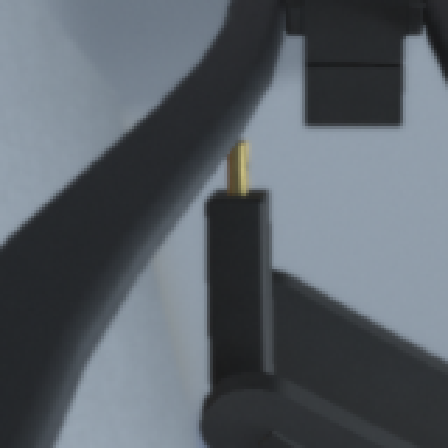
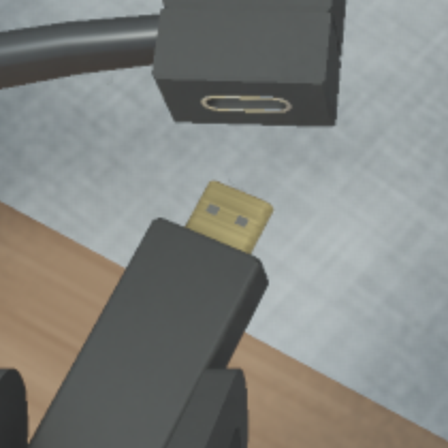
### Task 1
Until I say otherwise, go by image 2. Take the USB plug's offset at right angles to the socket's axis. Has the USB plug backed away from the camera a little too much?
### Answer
Yes
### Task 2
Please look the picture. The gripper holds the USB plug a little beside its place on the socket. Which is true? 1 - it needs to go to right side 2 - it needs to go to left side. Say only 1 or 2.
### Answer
2
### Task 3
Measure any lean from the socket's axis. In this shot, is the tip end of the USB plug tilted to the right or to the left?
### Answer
It's tilted to the right.
